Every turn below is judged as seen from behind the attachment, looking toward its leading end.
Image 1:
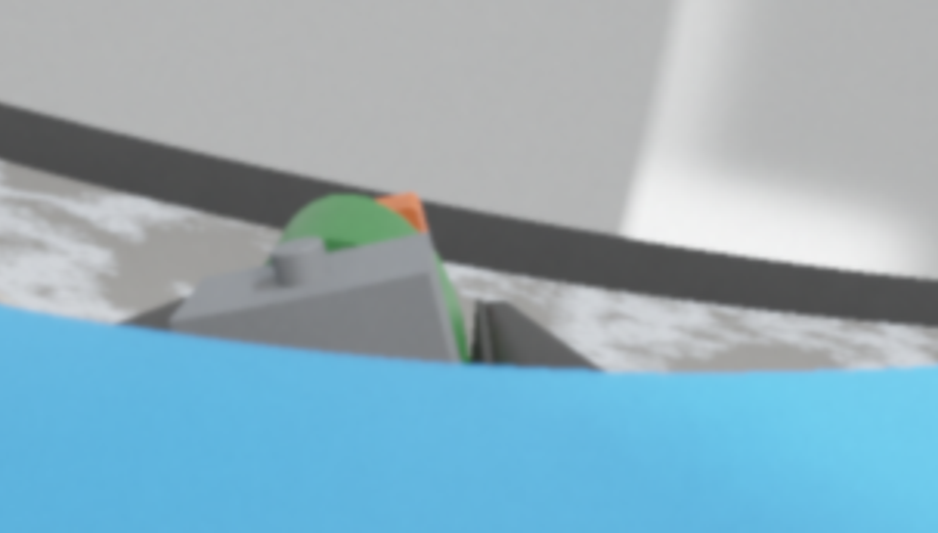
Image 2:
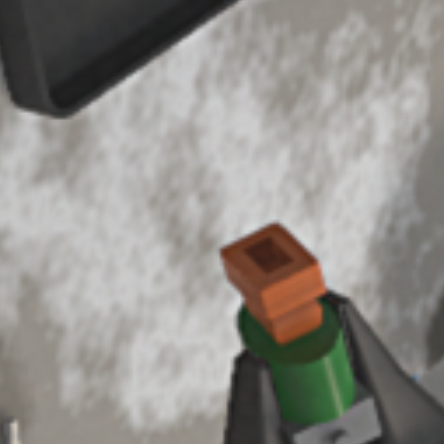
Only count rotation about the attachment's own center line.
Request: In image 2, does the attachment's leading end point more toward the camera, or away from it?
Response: Toward
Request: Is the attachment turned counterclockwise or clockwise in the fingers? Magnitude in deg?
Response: Counterclockwise, 18 degrees
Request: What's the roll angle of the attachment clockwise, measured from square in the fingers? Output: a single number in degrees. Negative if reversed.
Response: -18
